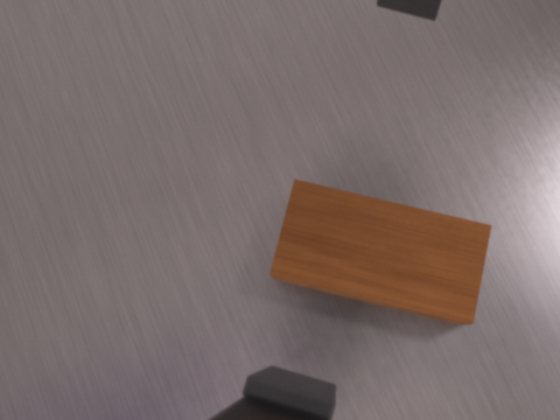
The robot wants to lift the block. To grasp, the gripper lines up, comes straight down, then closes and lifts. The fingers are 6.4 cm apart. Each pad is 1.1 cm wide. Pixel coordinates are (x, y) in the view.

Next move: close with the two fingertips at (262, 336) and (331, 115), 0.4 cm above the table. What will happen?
It's held firmly, and lifts cleanly.
